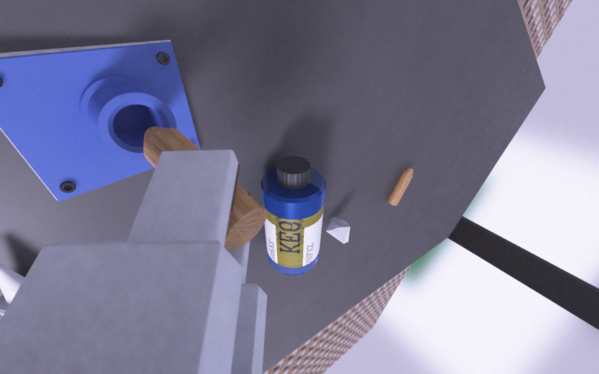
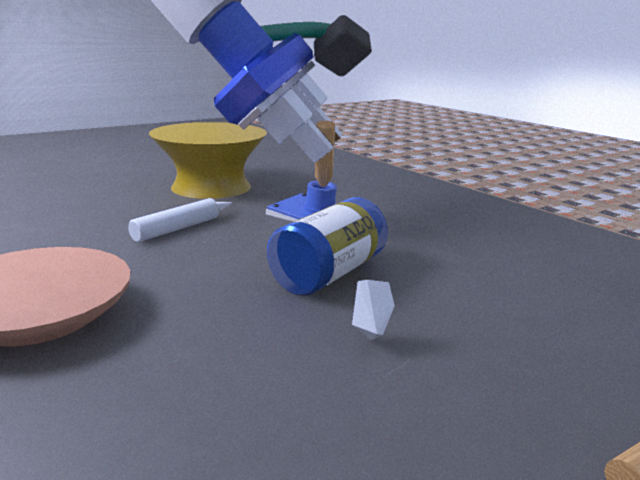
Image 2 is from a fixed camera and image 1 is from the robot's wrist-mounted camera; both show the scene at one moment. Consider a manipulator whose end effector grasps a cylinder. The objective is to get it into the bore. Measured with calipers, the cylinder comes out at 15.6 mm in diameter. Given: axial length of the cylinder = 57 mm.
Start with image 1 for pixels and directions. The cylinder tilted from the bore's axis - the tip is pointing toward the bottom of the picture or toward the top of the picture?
Up
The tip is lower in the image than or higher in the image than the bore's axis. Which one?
Lower
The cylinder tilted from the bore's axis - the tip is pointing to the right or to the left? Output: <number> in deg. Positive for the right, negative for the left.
-4
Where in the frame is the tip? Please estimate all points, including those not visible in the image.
[154, 134]
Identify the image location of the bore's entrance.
[141, 128]
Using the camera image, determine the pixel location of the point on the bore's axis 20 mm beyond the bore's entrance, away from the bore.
[160, 146]
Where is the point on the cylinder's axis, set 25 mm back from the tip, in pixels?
[189, 170]
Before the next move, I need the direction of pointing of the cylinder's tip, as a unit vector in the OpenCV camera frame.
[-0.72, -0.58, 0.39]
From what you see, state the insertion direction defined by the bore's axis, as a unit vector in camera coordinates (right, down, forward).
[-0.68, -0.45, 0.57]
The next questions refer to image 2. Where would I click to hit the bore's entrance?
[322, 185]
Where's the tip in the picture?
[323, 184]
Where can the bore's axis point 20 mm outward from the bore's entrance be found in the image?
[324, 163]
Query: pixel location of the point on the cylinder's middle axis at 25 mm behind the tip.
[324, 159]
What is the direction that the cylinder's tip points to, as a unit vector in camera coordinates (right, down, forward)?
[-0.03, 0.81, 0.59]
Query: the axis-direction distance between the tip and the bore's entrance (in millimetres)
2.0
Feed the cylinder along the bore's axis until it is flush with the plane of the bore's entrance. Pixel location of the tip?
[323, 187]
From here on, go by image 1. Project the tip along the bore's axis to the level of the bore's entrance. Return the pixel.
[152, 133]
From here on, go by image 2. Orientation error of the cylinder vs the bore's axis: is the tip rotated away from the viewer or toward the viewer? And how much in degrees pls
12° away
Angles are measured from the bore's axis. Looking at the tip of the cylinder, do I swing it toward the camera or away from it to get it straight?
Toward
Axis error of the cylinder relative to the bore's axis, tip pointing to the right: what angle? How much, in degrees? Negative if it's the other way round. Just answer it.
3
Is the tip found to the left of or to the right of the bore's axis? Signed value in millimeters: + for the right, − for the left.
0.8
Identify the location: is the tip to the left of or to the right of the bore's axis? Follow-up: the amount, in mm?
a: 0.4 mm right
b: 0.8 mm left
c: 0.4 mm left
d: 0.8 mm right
d
